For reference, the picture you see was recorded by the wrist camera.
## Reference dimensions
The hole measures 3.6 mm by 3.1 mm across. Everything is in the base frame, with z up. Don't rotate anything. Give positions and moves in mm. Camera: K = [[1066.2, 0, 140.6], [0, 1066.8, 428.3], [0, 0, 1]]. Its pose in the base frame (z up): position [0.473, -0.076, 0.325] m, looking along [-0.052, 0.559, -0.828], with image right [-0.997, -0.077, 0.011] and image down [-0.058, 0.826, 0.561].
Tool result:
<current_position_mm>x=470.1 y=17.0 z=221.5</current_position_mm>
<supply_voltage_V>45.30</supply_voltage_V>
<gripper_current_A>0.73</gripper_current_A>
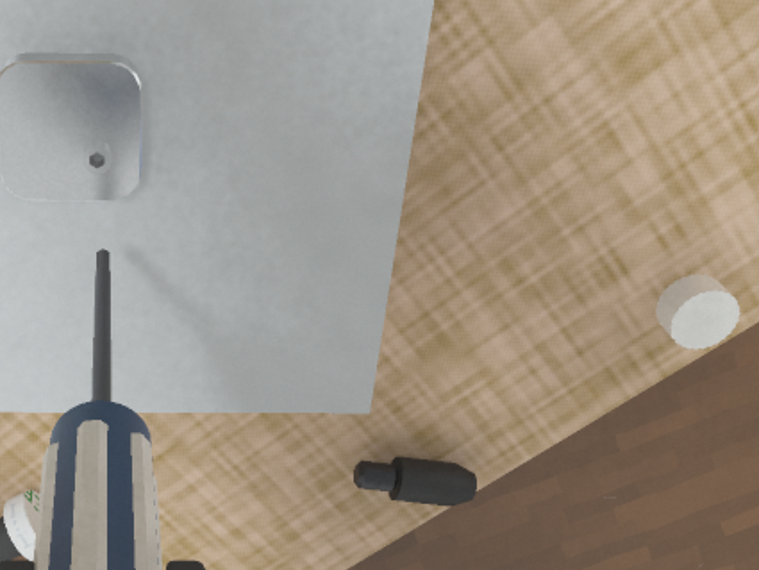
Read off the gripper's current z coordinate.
221.5
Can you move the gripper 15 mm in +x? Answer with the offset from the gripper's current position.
x=15.0 y=0.0 z=0.0
